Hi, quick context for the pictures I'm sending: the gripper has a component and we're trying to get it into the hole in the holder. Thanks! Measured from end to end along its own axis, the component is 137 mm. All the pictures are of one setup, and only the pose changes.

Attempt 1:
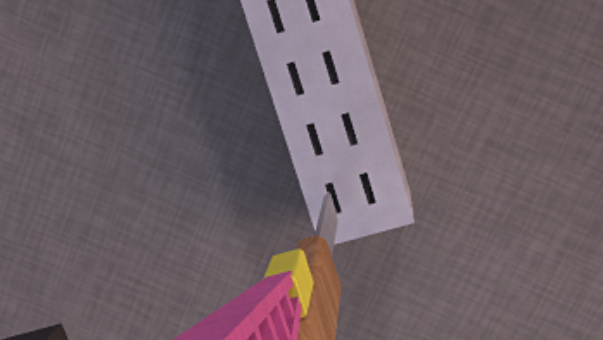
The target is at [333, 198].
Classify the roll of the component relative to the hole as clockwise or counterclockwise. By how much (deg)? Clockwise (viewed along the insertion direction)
0 degrees
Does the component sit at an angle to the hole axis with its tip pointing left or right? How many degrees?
0 degrees
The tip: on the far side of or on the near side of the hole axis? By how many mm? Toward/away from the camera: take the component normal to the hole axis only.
0.0 mm
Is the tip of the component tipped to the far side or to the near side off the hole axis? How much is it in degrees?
0 degrees
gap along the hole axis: 6.6 mm

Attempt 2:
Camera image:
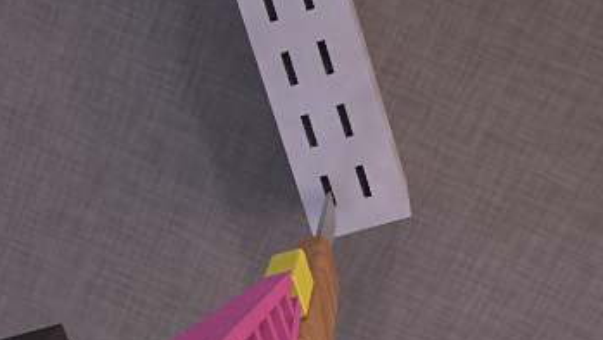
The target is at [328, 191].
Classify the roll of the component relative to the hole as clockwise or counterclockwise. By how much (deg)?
5 degrees clockwise
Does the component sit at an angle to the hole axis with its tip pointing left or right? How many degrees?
0 degrees
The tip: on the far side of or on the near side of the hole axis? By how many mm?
3.8 mm to the far side
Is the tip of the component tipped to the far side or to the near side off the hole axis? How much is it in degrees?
0 degrees
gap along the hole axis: 0.7 mm

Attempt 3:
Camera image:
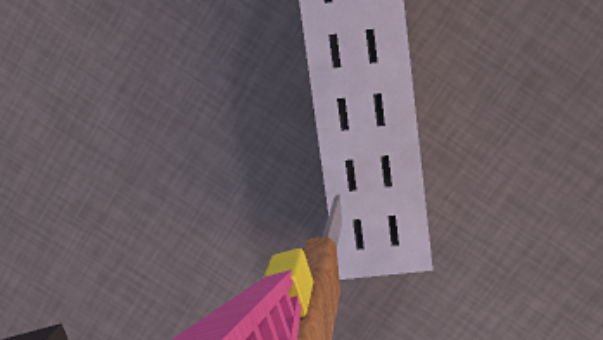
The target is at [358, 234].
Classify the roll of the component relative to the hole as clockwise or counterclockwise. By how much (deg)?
2 degrees clockwise
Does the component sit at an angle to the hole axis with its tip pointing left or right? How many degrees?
1 degree right
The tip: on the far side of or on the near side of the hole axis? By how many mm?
13.5 mm to the near side
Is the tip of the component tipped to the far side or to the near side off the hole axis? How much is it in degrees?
0 degrees
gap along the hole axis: 10.6 mm

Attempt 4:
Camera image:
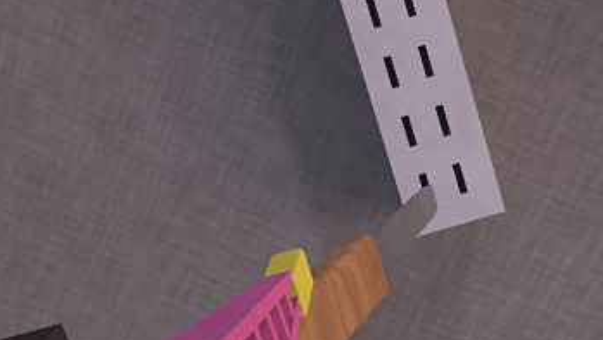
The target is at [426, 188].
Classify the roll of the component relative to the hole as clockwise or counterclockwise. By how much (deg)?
0 degrees
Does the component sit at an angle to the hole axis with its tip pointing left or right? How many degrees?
21 degrees right
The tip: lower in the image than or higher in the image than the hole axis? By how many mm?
2.7 mm higher
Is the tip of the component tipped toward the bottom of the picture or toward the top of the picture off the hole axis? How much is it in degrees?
5 degrees up
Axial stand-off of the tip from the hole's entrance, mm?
Hard to tell when looking along the axis: roughly 0 to 31 mm. A side view would help.

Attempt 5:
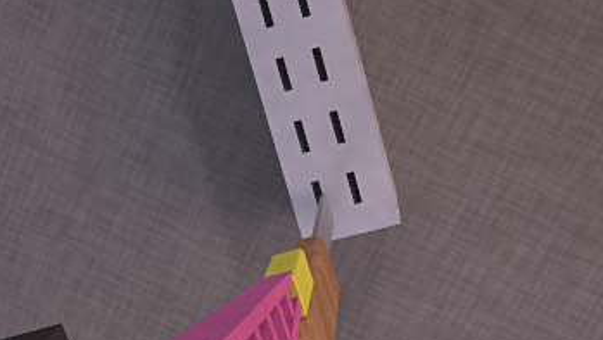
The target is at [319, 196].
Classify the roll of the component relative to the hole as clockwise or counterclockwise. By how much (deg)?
2 degrees counterclockwise
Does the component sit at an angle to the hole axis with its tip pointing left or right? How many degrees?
0 degrees
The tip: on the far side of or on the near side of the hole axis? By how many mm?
1.3 mm to the far side
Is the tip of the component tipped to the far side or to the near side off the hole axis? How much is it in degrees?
0 degrees
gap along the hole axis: 2.7 mm

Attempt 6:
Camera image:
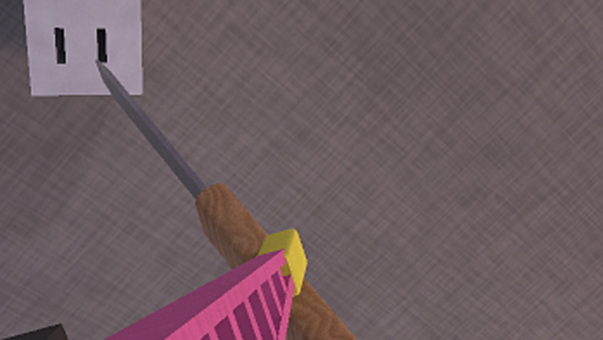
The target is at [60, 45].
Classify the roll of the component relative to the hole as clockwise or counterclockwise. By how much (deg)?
18 degrees counterclockwise
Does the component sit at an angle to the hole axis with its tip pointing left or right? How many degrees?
27 degrees left
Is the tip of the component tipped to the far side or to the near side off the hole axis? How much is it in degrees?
14 degrees to the near side
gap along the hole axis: 26.7 mm

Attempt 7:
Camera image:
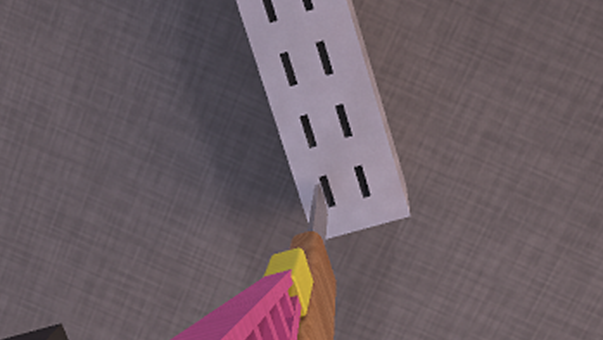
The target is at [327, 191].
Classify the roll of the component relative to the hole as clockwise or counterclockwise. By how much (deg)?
0 degrees
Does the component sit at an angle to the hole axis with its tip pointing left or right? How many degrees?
2 degrees left
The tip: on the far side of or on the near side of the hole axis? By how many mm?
1.3 mm to the far side
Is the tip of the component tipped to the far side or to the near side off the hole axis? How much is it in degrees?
1 degree to the near side
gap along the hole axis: 1.8 mm

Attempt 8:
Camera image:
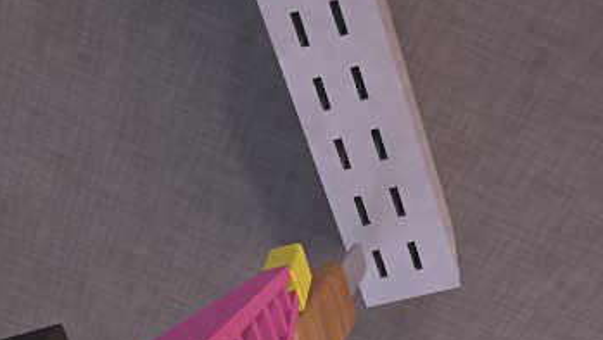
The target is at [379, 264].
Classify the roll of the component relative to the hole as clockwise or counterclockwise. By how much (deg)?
0 degrees
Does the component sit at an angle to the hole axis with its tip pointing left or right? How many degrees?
6 degrees right
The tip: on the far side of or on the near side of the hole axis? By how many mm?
6.1 mm to the near side
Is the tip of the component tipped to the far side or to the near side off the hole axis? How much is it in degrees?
21 degrees to the far side
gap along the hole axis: 3.4 mm
